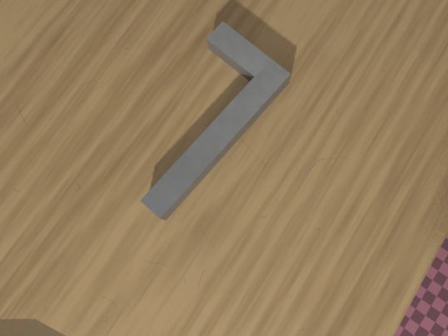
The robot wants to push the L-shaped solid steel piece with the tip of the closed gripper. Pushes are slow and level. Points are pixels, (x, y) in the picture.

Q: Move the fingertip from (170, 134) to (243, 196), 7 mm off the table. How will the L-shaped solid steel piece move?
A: It slides, and turns counterclockwise by about 40° (seen from above).
